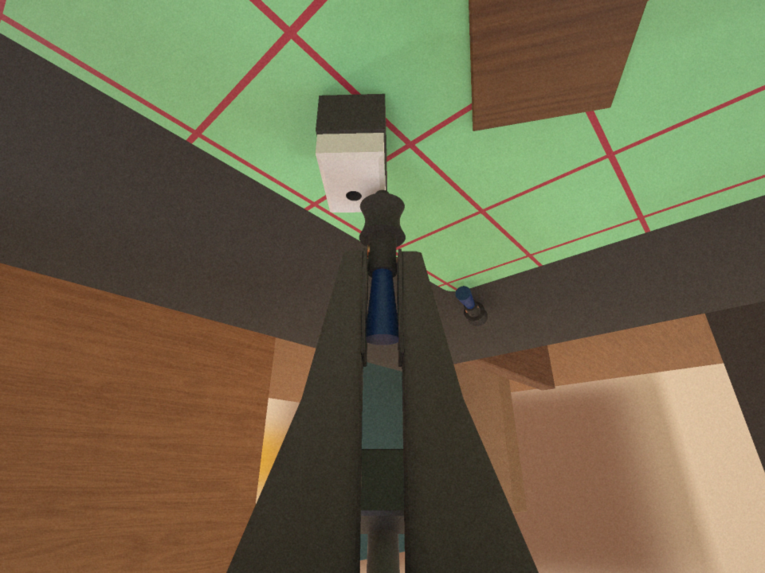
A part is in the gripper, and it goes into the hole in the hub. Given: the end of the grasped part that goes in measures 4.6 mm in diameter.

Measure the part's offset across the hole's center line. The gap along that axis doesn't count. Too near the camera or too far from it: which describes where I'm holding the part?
Too near the camera.

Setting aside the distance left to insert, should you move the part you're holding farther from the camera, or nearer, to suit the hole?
Farther

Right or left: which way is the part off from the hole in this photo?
It's off to the right.

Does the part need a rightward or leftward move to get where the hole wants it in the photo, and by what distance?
Leftward, 9 mm

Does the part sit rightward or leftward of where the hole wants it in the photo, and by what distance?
Rightward, 9 mm
